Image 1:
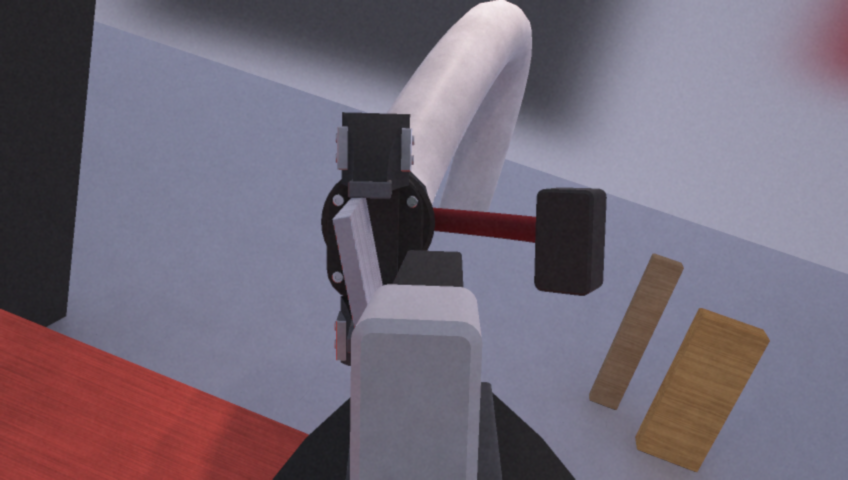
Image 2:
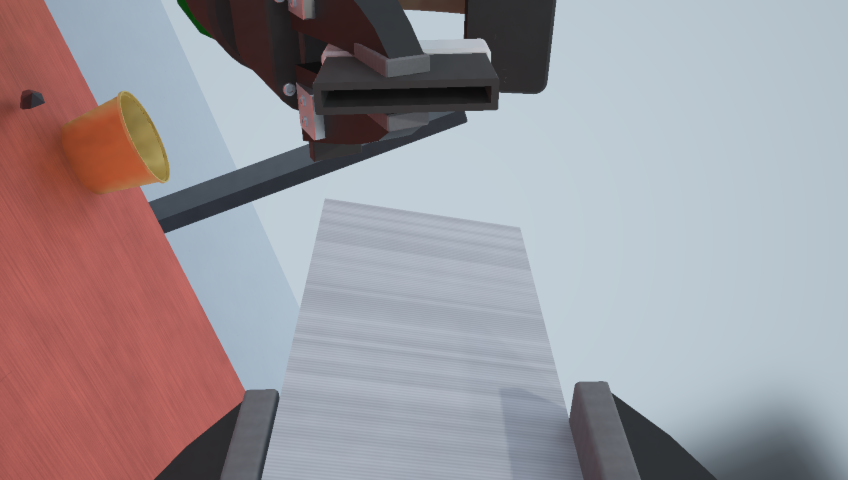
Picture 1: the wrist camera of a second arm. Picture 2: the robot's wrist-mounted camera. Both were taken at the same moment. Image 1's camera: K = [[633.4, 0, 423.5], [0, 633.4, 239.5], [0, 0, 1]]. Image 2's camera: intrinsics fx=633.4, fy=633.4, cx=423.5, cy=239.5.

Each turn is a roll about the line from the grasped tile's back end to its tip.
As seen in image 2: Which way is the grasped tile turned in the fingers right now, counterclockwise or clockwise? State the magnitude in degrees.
clockwise, 12°
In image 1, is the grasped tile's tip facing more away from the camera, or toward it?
toward
